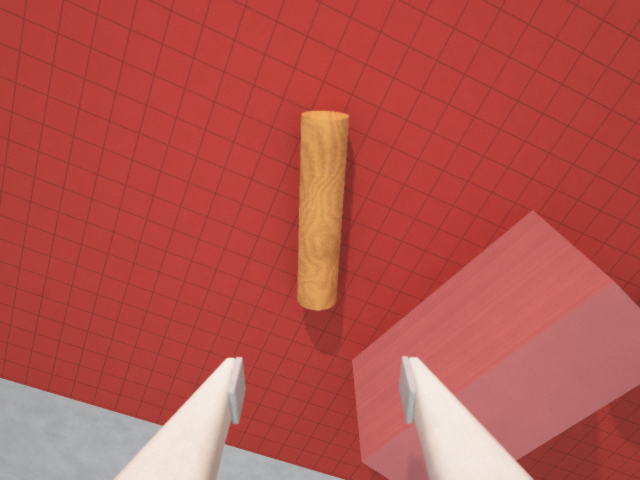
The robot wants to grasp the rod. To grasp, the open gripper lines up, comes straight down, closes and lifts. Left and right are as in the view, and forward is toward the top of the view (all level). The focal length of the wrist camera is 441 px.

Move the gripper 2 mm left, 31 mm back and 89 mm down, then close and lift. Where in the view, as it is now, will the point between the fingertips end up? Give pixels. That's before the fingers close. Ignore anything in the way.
[318, 298]

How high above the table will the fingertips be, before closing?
10 mm

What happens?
It's held firmly, and lifts cleanly.

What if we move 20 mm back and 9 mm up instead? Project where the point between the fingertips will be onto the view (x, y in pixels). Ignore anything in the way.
[322, 441]

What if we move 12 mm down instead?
[322, 346]
